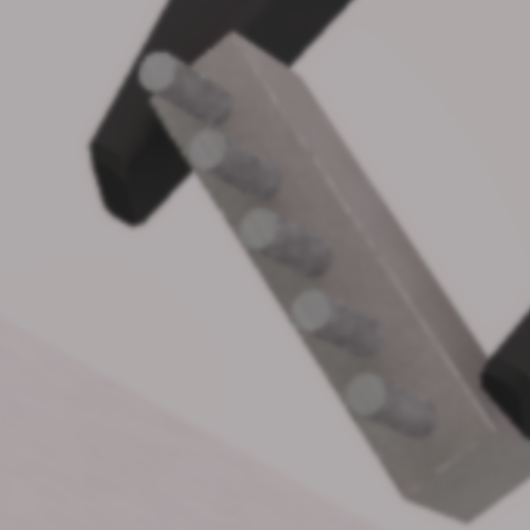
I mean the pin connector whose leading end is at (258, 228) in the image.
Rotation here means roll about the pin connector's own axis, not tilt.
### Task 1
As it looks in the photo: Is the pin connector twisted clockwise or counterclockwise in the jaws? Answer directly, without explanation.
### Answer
Clockwise

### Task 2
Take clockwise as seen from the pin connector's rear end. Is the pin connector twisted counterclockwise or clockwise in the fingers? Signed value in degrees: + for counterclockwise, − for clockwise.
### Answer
26

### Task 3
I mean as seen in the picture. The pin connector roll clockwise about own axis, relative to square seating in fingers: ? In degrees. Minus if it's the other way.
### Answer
26
